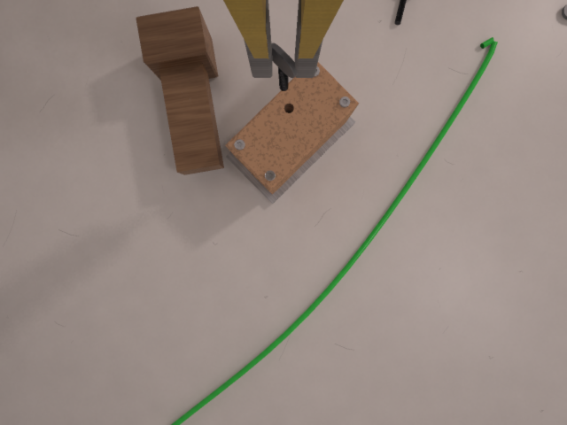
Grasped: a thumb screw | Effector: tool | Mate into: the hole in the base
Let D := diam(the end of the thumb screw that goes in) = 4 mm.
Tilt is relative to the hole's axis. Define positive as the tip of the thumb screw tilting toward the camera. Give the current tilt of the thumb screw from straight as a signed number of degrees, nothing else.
5

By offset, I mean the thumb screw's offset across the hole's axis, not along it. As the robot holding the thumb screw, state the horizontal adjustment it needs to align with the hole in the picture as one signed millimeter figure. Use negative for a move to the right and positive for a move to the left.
-2.7 mm

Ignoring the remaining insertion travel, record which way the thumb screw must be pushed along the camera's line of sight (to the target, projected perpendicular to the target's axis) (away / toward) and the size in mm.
Toward, 1.4 mm

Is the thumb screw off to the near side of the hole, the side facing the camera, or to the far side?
far

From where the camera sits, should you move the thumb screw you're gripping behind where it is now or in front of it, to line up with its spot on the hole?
In front
